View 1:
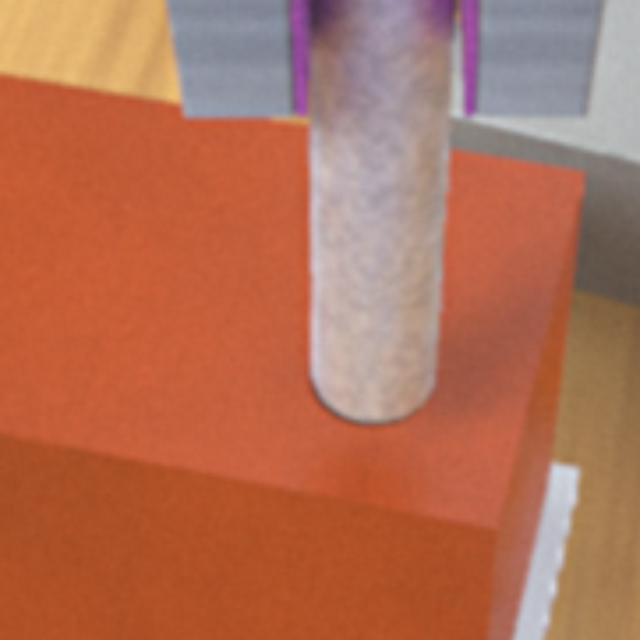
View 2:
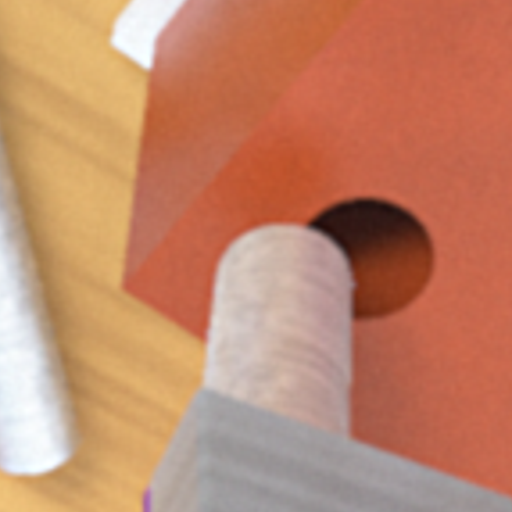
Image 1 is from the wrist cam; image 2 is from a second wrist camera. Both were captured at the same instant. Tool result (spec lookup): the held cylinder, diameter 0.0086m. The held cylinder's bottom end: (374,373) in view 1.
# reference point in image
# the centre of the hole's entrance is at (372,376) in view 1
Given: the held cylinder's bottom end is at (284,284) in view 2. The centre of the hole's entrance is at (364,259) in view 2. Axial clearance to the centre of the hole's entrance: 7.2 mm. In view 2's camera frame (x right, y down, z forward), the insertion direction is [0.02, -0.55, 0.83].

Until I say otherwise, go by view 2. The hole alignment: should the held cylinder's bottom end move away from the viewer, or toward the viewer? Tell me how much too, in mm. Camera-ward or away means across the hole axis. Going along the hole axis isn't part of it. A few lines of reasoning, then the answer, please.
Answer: View 2: leading end at (284,284), hole at (364,259)
View 1: leading end at (374,373), hole at (372,376)
Let g be the gap along the axis, d the offset away from view 2's camera, and s the offset to the right in view 2
s ≈ -5.2 mm
In view 2 it looks 1.2 mm out along the axis: 0.49 g + 0.87 d + 0.03 s = 1.2
In view 1 it looks 0.1 mm across the axis (right is positive): 0.89 d - 0.45 s = 0.1
Solving: g = 7.2 mm, d = -2.5 mm
Answer: Away, 2.5 mm
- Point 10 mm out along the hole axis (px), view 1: (373,284)
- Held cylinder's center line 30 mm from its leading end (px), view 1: (381,55)
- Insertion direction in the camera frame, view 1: [-0.01, 0.63, 0.78]
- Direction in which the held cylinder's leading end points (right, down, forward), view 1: [-0.02, 0.60, 0.80]
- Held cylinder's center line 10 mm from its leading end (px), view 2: (278,368)
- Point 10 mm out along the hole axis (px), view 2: (368,338)
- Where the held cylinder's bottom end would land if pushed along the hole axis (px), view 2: (284,229)
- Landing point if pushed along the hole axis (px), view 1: (374,436)
